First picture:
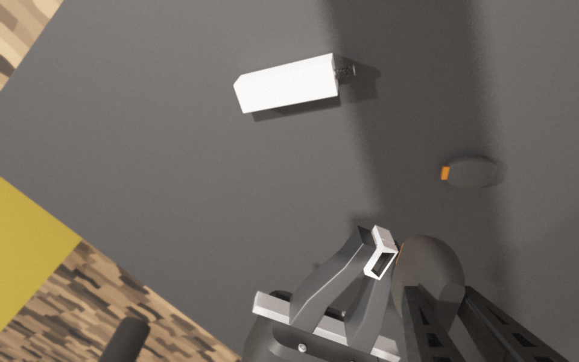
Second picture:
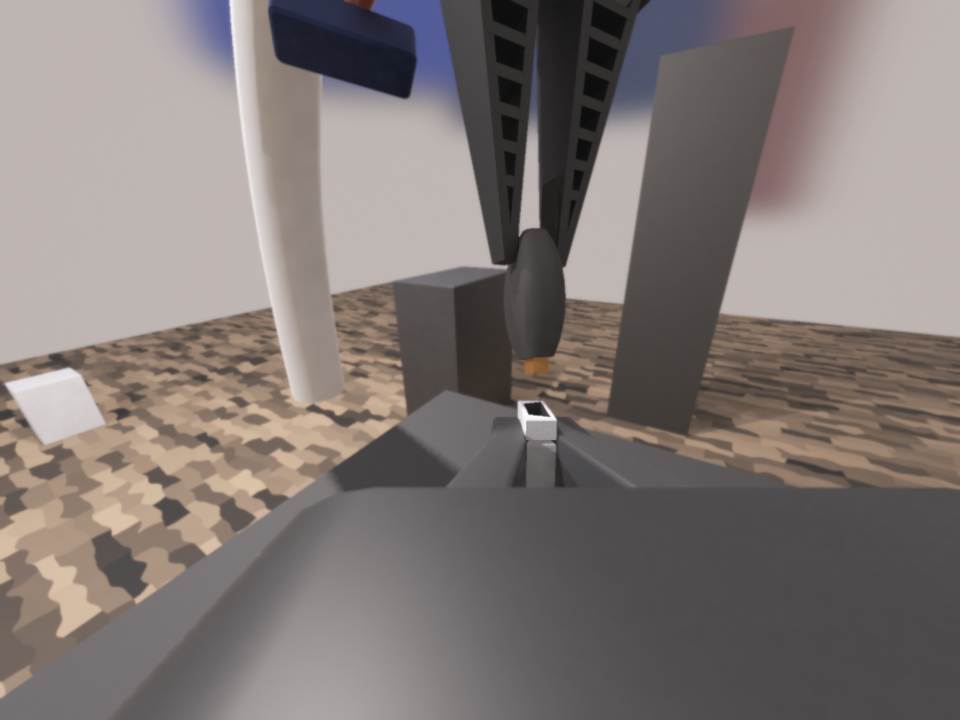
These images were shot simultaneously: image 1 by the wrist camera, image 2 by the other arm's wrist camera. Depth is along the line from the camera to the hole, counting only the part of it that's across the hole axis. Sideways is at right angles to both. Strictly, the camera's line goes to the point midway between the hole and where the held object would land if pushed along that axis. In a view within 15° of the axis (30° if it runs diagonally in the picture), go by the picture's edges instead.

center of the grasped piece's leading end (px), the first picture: [403, 254]
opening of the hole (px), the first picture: [381, 263]
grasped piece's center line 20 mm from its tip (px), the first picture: [417, 272]
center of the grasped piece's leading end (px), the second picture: [535, 373]
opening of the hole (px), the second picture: [535, 408]
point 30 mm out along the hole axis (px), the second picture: [537, 316]
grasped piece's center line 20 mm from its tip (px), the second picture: [532, 319]
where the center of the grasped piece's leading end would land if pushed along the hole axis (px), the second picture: [535, 397]
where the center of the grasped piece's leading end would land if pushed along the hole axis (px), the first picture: [398, 244]
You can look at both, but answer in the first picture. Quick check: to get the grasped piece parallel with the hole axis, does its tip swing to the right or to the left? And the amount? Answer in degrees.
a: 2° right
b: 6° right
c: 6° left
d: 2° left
b
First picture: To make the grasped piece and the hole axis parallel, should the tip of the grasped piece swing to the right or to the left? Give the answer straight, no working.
right
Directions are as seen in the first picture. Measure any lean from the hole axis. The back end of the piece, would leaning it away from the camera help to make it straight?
Yes
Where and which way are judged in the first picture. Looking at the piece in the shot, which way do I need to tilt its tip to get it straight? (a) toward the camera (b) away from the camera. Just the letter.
a
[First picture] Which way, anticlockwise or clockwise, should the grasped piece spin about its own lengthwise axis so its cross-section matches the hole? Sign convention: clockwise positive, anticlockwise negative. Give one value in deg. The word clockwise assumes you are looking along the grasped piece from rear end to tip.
8
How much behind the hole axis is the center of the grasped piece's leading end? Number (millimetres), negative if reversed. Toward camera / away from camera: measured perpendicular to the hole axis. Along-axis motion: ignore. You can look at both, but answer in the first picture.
-8.4
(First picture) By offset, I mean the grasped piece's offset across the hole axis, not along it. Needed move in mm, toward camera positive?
-8.4 mm
